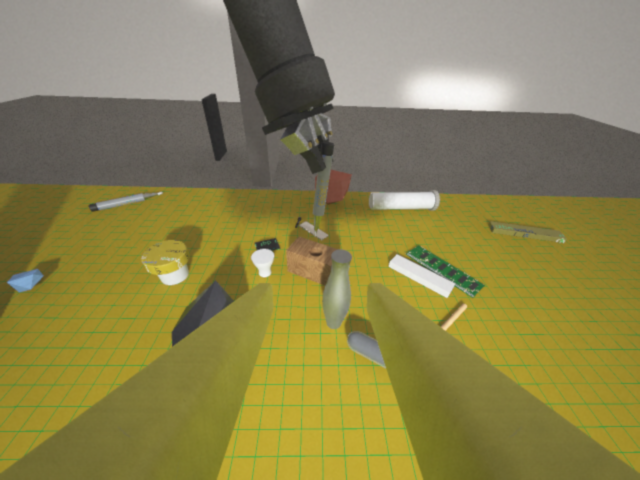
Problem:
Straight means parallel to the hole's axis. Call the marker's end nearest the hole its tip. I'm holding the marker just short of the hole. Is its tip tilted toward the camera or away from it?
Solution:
Toward the camera.
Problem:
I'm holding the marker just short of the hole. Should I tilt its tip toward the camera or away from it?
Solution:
Away from the camera.
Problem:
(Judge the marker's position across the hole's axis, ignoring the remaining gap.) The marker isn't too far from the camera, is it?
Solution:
Yes, it is.
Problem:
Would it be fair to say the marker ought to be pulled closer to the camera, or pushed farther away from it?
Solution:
pulled
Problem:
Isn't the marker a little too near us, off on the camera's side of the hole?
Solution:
No
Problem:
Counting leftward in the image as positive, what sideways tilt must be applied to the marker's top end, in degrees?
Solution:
5°
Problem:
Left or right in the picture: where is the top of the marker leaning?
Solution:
Right
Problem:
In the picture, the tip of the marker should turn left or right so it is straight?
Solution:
right
